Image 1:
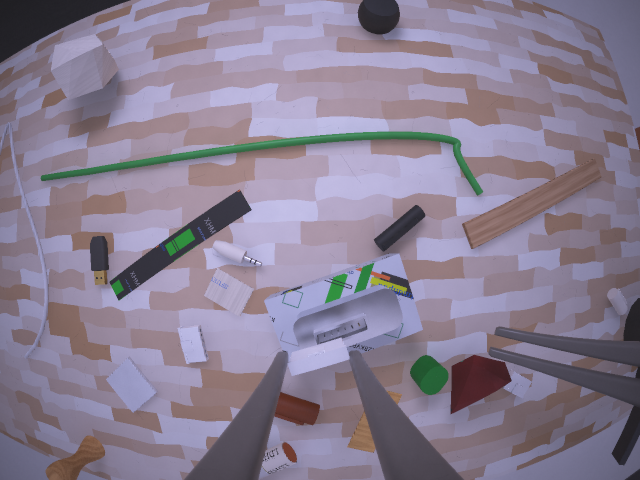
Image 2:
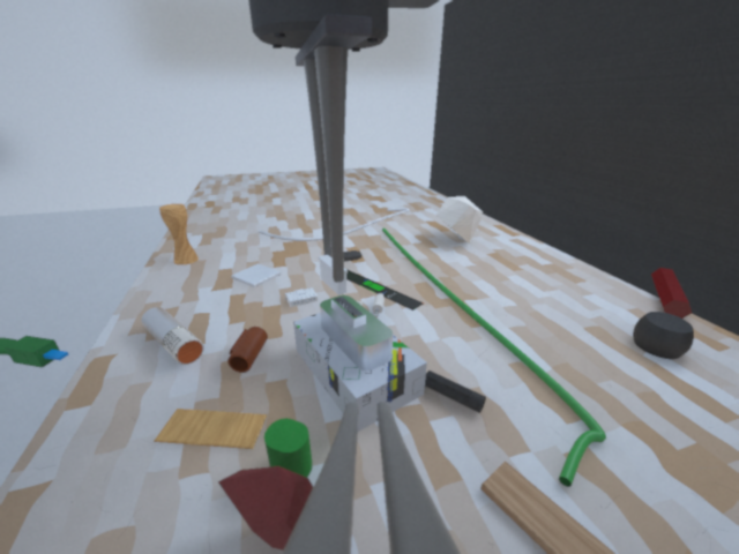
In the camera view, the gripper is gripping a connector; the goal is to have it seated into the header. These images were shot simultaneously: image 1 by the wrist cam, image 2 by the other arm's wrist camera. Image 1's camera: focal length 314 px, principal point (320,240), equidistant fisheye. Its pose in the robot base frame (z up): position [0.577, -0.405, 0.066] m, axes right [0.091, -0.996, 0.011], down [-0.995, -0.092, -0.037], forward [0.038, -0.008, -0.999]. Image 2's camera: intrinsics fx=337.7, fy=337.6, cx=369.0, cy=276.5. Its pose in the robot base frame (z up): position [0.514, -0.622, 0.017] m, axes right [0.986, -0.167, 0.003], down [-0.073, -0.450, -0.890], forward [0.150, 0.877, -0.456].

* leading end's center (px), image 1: (318,350)
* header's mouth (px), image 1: (342,332)
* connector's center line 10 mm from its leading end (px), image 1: (318,356)
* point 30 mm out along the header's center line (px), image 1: (347,348)
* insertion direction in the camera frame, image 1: [-0.01, 0.04, 1.00]
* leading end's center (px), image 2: (333,285)
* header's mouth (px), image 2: (347,306)
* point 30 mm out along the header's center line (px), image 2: (346,267)
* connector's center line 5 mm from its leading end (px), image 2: (333,279)
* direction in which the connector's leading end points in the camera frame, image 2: [0.00, 0.89, 0.46]
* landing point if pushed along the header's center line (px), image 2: (334,298)
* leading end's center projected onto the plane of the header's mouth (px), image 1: (318,345)

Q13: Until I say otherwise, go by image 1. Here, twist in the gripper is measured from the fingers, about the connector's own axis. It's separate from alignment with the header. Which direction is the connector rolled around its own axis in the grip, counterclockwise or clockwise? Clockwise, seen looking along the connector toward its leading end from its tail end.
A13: counterclockwise

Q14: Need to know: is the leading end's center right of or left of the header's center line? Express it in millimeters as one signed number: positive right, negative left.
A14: -15

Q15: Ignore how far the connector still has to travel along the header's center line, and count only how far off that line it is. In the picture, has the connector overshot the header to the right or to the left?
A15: It has overshot to the left.

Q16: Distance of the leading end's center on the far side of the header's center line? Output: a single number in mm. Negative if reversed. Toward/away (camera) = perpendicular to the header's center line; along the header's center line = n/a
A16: +5

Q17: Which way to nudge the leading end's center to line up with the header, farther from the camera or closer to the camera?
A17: closer

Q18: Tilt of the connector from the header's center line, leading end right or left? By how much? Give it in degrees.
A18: 0°
